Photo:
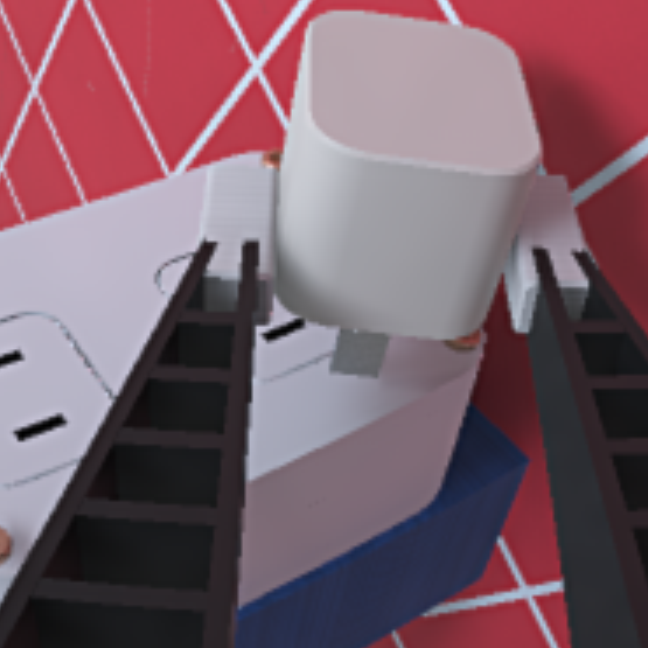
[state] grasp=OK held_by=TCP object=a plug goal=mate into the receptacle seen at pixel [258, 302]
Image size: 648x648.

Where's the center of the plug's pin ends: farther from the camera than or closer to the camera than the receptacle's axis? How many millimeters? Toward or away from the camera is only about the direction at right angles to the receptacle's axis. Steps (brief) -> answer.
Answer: Tip at (352, 338), receptacle at (258, 302)
Gap along the axis ≈ 3.8 mm
Pushed straight in, it lands at (348, 358)
Its miss has a component of 41.7 px closer to the camera
Scale that way ≈ 5.04 px/mm
Offset = 41.7 / 5.04 = 8.3 mm
So: closer, 8.3 mm

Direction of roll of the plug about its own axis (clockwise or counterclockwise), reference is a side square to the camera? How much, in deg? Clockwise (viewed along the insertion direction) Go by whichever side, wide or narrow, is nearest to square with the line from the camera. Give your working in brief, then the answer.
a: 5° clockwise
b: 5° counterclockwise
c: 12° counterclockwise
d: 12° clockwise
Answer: Across its tip, its midline runs from (329, 335) to (375, 341)
Square to the camera, that would run from (329, 332) to (375, 344)
So it's rolled about 12° counterclockwise
So: c

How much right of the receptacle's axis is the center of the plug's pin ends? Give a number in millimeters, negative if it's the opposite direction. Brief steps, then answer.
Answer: Tip at (352, 338), receptacle at (258, 302)
Gap along the axis ≈ 3.8 mm
Pushed straight in, it lands at (348, 358)
Its miss has a component of 97.4 px right
Scale that way ≈ 7.21 px/mm
Offset = 97.4 / 7.21 = 13.5 mm
So: 13.5

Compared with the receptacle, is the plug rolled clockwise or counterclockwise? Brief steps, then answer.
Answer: Across its tip, its midline runs from (329, 335) to (375, 341)
Matched to the receptacle, that would run from (333, 346) to (370, 331)
So it's rolled about 36° clockwise
So: clockwise

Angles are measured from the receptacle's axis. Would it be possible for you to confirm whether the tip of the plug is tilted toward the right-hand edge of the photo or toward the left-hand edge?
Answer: It is tilted toward the left-hand edge.

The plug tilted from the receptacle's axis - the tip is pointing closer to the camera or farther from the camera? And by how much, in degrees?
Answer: closer, 1°

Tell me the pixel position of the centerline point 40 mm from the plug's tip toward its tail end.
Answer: (418, 92)
